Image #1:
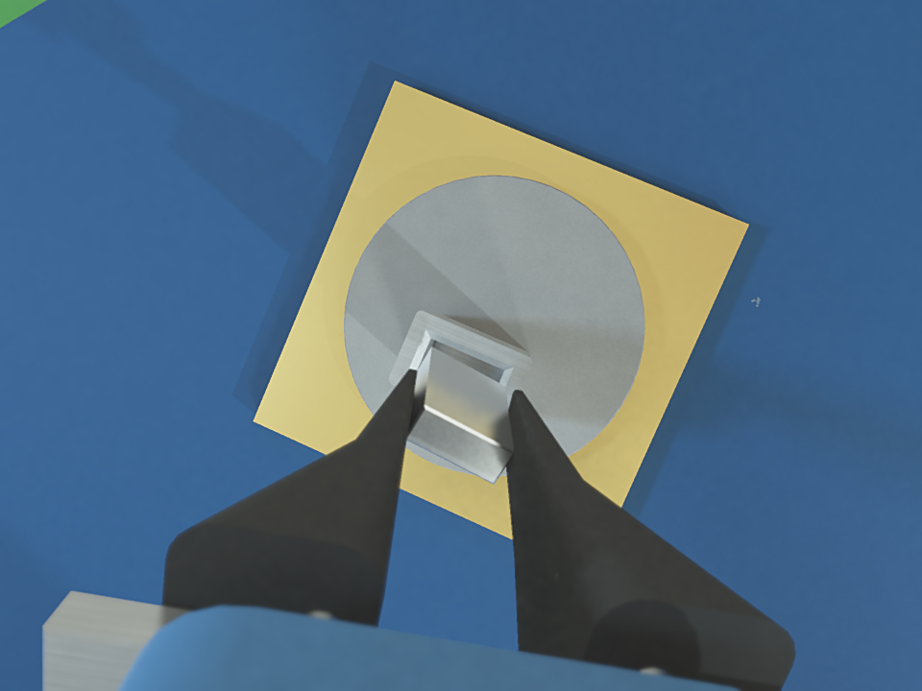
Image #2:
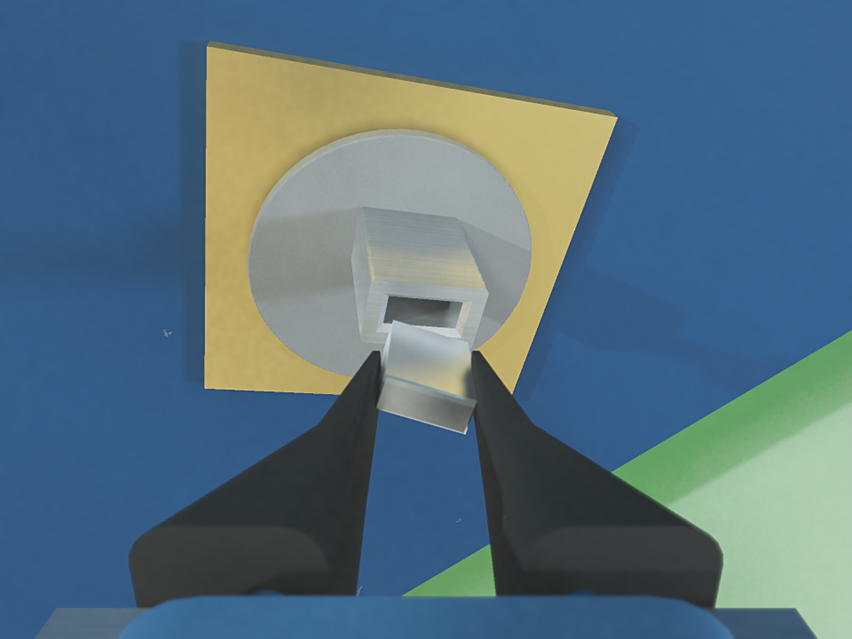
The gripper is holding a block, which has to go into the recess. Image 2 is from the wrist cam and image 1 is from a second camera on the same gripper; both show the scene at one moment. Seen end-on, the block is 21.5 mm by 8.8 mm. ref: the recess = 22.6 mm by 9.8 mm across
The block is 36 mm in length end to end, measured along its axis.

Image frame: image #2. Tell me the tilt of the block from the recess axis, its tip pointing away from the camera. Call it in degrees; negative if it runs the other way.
18.5
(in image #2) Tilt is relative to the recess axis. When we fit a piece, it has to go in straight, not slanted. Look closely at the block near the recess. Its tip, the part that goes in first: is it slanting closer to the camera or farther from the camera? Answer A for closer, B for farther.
B
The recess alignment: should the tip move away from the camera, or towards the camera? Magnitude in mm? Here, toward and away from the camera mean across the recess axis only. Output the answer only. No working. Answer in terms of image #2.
1.5 mm away
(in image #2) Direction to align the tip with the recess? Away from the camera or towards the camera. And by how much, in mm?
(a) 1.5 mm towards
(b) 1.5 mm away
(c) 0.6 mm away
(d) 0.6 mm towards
b
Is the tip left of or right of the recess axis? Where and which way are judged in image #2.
left
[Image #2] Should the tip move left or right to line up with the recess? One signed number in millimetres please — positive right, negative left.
1.5
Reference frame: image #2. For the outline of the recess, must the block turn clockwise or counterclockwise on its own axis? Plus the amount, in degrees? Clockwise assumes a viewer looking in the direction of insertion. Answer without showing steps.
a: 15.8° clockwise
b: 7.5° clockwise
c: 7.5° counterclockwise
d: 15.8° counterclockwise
c
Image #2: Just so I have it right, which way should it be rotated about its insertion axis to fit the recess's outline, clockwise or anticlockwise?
Anticlockwise
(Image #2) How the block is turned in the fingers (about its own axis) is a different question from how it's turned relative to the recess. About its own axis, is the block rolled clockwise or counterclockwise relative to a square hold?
clockwise
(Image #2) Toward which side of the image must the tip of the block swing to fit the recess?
Left
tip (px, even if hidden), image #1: (460, 379)
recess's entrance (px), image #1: (459, 370)
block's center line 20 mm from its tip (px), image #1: (460, 413)
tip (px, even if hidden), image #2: (426, 345)
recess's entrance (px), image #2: (424, 316)
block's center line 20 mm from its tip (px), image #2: (426, 375)
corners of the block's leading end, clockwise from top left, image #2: (394, 321), (465, 343), (456, 368), (386, 346)
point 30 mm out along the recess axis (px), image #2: (441, 385)
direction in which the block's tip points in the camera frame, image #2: [0.00, -0.34, 0.94]
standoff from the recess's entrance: 14.7 mm
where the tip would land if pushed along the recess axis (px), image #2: (418, 313)
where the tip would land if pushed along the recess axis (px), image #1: (465, 376)
